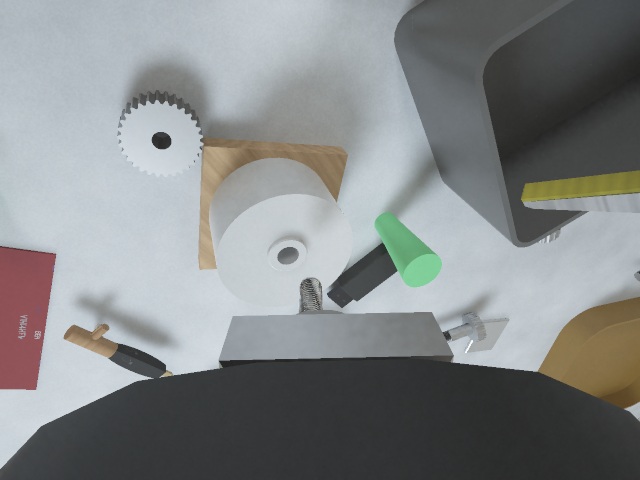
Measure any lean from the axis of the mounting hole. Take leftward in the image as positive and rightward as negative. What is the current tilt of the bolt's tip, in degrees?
-11°

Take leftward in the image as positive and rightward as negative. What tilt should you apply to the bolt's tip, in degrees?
11°

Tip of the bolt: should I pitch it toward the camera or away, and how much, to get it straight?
Toward, 19°

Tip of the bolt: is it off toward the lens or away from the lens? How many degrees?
Away from the lens, 19°

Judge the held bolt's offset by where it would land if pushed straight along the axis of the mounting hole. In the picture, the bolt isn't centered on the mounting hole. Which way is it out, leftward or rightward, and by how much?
Rightward, 3.4 mm

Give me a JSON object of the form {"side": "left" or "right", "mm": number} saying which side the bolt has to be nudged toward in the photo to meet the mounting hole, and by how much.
{"side": "left", "mm": 3.4}

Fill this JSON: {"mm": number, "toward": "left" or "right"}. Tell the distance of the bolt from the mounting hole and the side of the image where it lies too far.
{"mm": 3.4, "toward": "right"}

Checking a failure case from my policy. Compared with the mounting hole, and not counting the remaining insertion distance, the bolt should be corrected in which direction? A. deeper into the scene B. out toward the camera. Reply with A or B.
B

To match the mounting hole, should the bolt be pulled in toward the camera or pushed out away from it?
Pulled in
